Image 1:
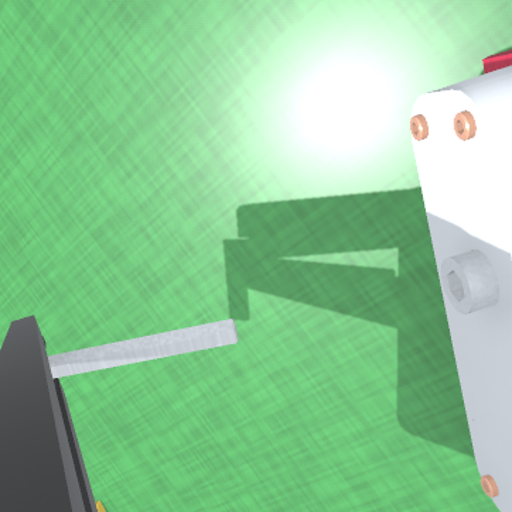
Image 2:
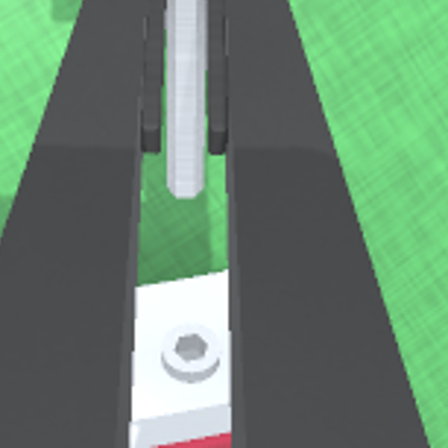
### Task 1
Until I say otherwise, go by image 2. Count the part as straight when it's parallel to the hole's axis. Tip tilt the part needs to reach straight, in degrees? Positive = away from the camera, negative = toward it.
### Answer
+11°

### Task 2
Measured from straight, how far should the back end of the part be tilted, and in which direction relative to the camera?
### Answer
11°, toward the camera

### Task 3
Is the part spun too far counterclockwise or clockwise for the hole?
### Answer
Clockwise

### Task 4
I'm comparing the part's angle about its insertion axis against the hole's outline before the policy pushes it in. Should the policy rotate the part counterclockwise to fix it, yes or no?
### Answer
Yes.

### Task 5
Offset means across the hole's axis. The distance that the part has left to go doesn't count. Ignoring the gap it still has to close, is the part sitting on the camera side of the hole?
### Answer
No

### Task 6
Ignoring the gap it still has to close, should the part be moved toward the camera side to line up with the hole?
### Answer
Yes

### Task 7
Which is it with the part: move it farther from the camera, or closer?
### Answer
Move it closer to the camera, 9 mm.

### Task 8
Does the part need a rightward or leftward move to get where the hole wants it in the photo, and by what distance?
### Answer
Rightward, 1 mm
